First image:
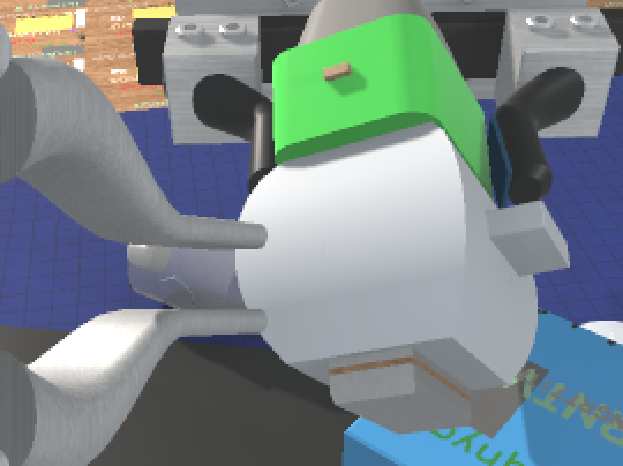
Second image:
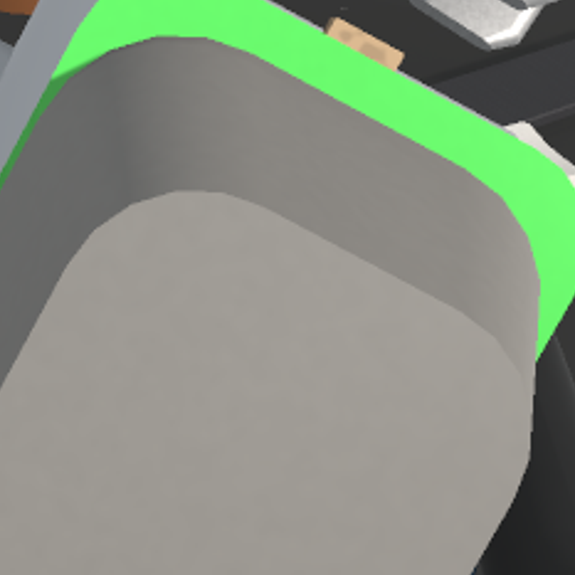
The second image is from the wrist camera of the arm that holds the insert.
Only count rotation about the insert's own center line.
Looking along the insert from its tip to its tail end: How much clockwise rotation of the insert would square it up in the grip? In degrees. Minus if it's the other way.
26
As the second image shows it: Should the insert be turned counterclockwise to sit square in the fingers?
yes
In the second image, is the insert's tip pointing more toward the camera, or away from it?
away
